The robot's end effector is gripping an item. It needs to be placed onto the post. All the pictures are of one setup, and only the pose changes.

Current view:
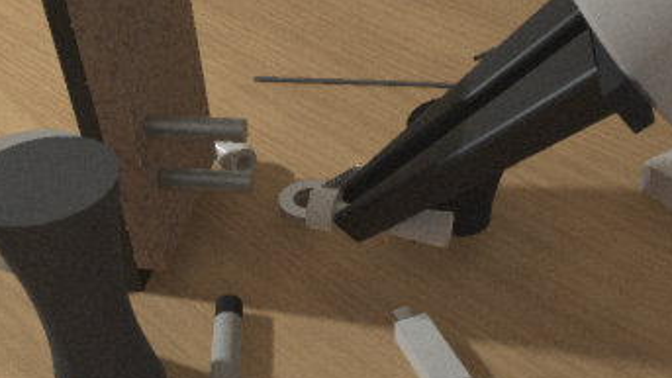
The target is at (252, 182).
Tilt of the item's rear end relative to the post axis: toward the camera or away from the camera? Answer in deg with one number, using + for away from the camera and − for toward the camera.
-8
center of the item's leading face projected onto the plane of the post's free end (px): (255, 204)

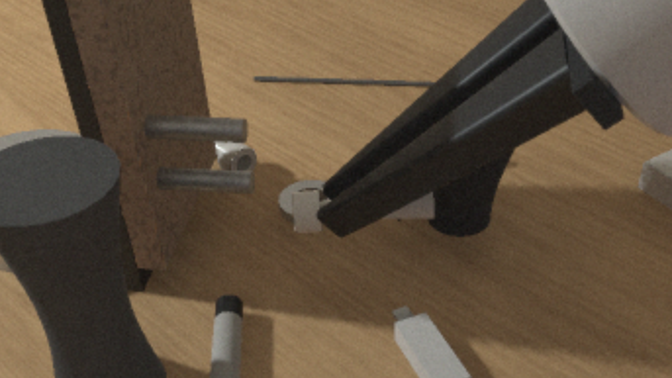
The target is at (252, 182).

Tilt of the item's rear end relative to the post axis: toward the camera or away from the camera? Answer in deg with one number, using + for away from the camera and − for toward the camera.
7
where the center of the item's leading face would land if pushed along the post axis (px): (255, 210)

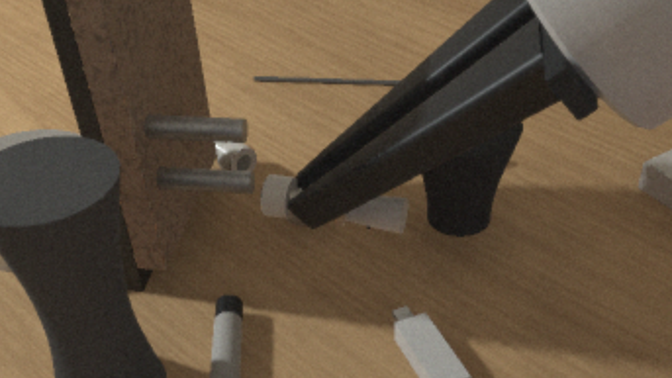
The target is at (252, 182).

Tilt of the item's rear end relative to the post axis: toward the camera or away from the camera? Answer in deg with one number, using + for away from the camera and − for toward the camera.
-7
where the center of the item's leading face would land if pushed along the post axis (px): (253, 194)

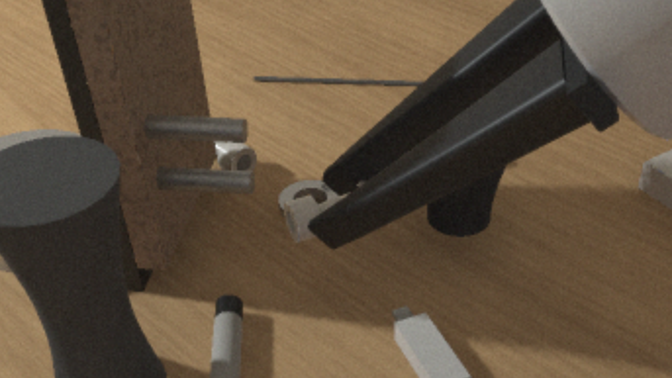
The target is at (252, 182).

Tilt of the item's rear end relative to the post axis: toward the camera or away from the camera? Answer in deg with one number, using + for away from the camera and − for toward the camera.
26
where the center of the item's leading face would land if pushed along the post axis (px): (250, 220)

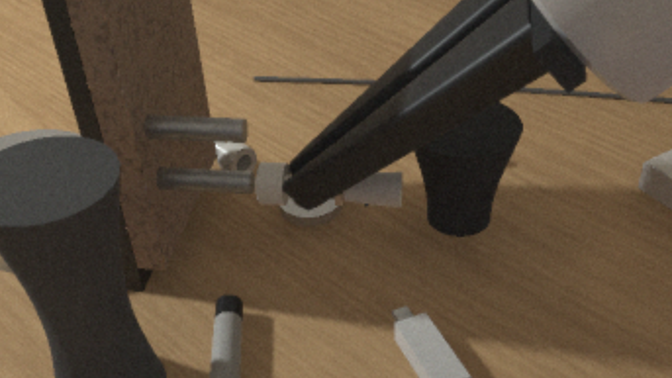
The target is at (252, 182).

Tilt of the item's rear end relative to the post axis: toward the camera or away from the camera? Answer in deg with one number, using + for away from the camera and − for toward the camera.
0
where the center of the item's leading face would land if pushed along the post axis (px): (252, 182)

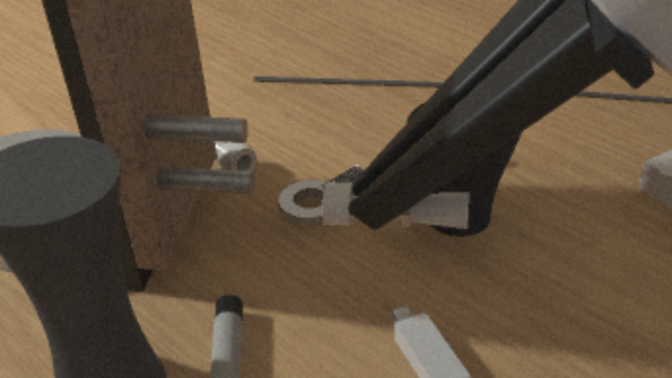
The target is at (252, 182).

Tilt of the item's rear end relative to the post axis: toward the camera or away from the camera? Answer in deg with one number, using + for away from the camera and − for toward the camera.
0
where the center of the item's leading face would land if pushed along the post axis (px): (252, 199)

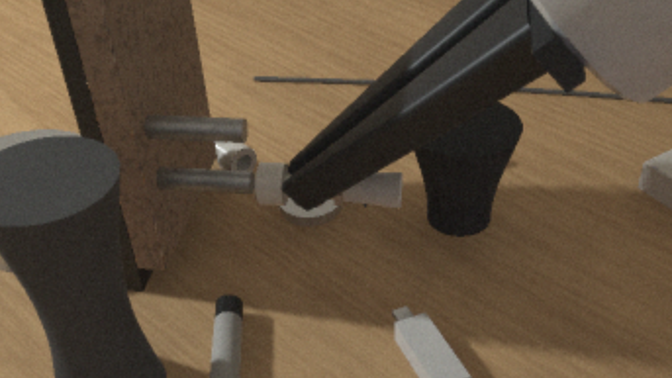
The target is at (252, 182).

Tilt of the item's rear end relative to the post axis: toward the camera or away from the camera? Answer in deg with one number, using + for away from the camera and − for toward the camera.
0
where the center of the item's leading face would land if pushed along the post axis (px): (252, 182)

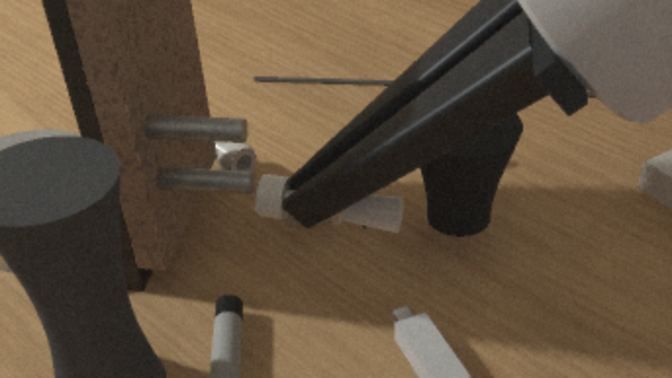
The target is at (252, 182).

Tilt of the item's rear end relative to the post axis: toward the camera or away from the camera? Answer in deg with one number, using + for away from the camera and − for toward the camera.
-4
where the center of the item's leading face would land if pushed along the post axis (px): (252, 194)
